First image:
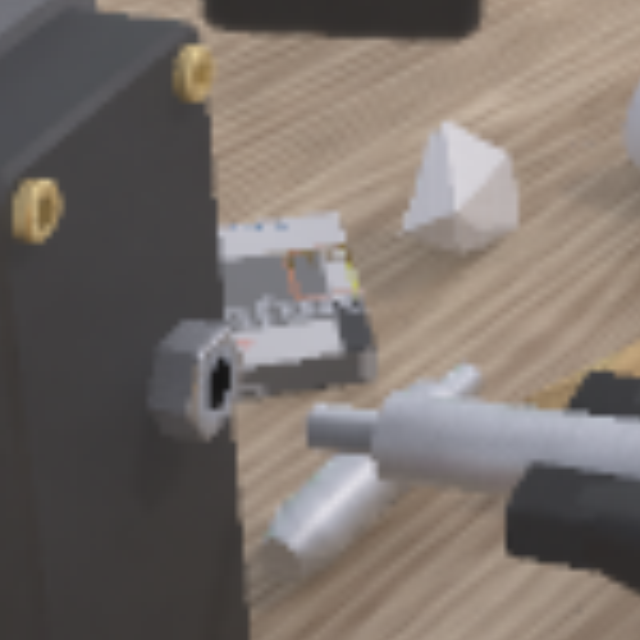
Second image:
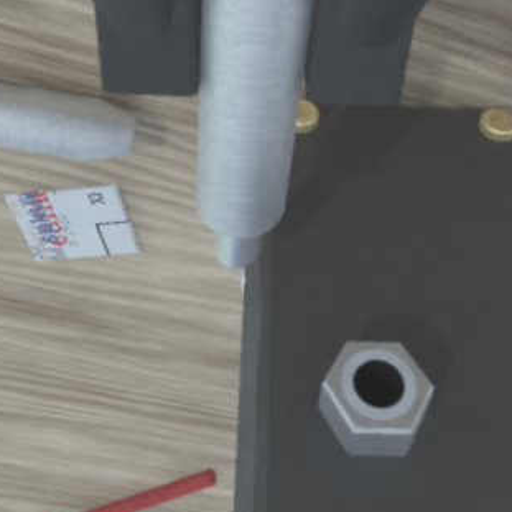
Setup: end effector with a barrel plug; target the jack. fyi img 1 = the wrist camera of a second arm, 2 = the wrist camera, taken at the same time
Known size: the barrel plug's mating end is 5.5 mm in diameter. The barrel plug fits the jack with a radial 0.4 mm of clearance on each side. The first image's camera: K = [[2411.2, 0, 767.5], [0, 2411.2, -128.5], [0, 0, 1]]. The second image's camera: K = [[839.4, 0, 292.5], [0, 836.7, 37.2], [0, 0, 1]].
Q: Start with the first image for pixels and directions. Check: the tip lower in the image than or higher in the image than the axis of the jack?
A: Lower
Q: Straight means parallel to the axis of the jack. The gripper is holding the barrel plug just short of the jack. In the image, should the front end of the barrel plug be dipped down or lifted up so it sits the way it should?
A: up
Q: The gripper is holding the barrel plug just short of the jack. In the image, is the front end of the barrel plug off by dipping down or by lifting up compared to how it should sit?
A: down
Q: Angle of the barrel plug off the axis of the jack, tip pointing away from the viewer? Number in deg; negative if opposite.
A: 3
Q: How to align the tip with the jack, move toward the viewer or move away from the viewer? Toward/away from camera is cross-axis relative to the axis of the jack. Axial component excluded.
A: Toward
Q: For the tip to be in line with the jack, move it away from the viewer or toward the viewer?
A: Toward
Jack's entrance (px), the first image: [218, 383]
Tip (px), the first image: [309, 425]
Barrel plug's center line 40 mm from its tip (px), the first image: [614, 464]
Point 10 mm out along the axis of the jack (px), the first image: [299, 396]
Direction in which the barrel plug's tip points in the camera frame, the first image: [-0.96, -0.05, 0.28]
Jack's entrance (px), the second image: [378, 383]
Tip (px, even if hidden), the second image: [235, 253]
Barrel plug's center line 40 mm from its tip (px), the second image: [256, 20]
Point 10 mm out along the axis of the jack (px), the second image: [390, 335]
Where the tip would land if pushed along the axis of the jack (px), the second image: [235, 263]
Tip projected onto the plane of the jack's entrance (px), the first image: [293, 423]
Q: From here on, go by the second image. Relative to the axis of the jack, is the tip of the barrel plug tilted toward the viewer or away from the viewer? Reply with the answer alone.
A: Away
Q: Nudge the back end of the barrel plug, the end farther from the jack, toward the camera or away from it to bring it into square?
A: Away from it
